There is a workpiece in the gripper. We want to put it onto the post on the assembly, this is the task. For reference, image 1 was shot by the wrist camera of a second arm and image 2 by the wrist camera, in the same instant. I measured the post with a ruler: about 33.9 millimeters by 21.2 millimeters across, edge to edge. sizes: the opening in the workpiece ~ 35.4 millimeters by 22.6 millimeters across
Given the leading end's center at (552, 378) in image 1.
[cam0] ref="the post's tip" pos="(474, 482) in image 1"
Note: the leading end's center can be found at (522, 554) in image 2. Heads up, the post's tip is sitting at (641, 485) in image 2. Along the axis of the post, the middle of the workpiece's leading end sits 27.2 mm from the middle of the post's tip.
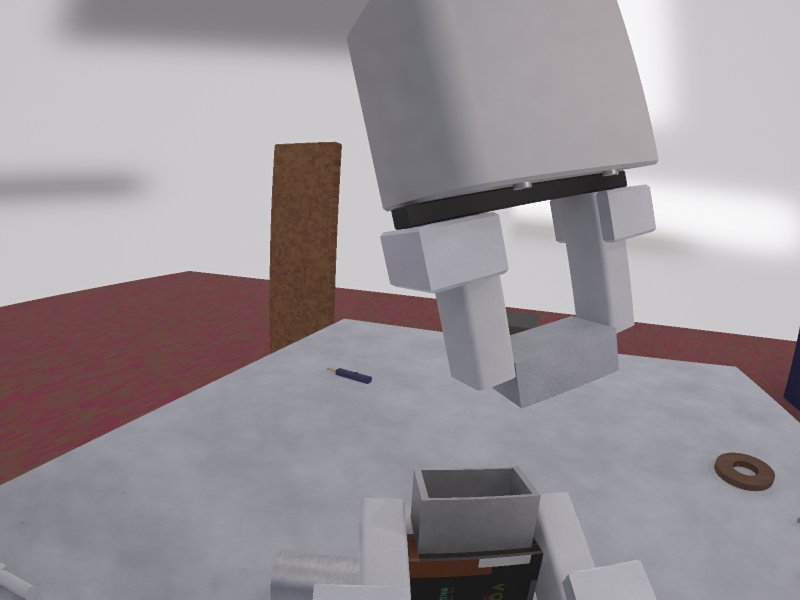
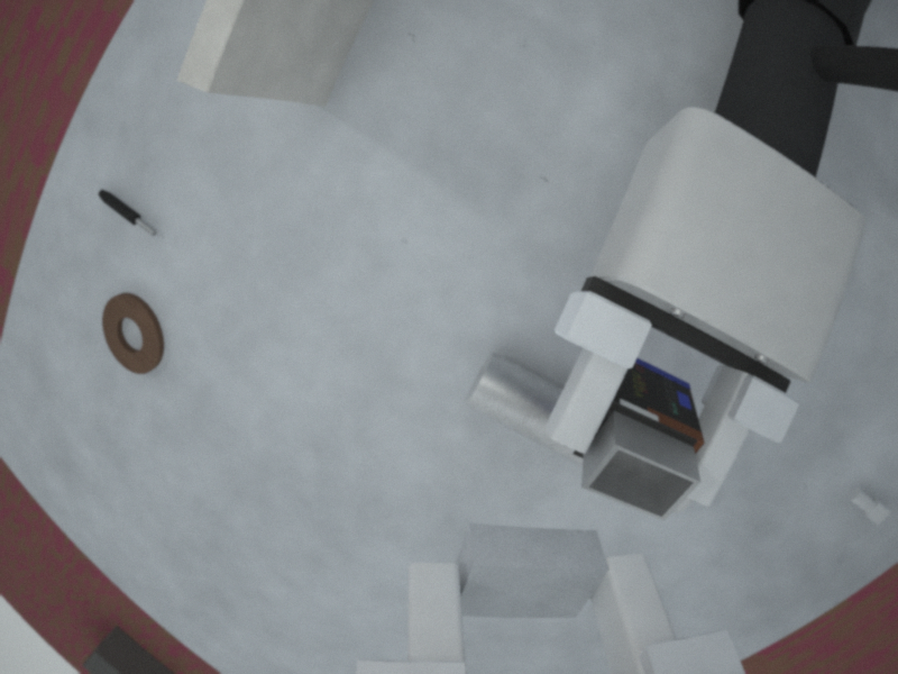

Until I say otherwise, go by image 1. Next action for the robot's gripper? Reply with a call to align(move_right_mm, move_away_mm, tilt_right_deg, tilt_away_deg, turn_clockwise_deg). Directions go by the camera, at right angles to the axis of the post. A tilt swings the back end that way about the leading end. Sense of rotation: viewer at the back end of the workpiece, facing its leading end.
align(-20.5, -30.0, 12, 11, 9)

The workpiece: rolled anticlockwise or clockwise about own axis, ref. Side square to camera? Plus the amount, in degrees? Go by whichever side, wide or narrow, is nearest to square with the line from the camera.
anticlockwise, 30°

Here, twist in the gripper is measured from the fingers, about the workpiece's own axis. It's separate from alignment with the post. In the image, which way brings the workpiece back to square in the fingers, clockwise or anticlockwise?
anticlockwise

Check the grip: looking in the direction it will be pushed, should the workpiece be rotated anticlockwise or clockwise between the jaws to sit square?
It should be rotated anticlockwise between the jaws.

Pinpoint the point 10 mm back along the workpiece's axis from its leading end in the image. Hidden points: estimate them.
(549, 350)

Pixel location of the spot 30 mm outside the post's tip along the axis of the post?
(484, 385)

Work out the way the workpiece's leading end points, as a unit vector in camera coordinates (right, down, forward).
[0.21, 0.96, 0.17]

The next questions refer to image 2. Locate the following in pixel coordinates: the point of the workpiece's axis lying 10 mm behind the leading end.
(527, 581)

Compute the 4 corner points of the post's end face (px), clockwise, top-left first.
(615, 444), (700, 481), (664, 521), (581, 487)

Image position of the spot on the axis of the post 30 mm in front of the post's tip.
(645, 556)

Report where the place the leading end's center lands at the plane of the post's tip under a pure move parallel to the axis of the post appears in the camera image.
(533, 492)

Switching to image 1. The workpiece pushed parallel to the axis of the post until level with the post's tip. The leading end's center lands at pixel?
(542, 453)

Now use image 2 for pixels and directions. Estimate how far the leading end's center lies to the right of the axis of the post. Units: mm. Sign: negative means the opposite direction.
-36.1

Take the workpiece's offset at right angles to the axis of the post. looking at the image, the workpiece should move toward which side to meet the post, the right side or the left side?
the right side
